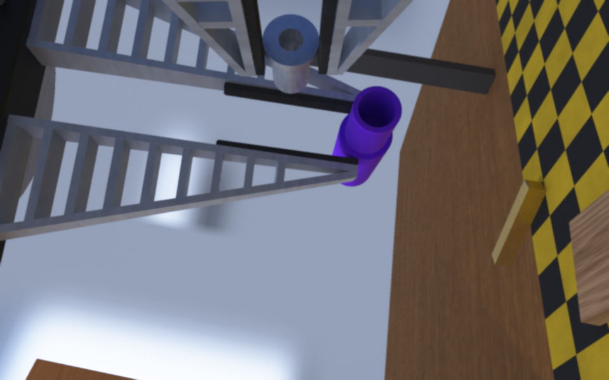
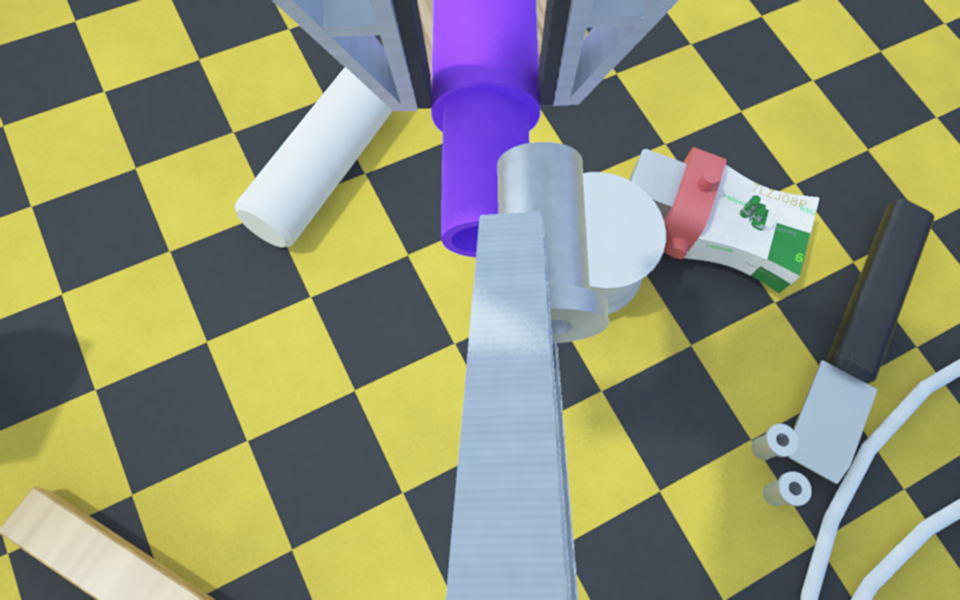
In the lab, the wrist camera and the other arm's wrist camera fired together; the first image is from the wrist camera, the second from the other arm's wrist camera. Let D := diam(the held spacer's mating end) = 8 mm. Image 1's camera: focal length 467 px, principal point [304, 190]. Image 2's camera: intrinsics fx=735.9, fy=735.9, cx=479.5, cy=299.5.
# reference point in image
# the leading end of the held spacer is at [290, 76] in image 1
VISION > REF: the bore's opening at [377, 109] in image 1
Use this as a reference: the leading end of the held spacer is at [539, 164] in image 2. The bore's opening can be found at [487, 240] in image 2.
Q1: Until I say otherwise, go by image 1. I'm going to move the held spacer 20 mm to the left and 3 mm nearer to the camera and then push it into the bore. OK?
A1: No. That move goes the wrong way. Move the held spacer 20 mm to the right and 3 mm nearer to the camera. Then slide it straight in.
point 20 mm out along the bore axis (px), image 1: [396, 68]
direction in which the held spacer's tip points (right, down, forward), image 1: [-0.03, 0.20, 0.98]
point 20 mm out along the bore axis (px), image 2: [488, 404]
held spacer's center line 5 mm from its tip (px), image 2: [541, 211]
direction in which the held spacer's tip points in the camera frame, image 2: [-0.01, -0.95, 0.32]
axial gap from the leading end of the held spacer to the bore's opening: 1 mm
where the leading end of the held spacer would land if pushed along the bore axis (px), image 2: [539, 153]
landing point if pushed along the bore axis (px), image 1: [290, 79]
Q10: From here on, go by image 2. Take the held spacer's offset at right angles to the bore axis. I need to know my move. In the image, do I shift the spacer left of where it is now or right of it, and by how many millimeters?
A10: Left of it, 6 mm
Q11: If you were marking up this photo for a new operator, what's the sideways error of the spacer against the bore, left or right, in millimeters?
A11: Right, 6 mm
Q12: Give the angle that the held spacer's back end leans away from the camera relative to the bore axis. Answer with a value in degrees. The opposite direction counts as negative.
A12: 1
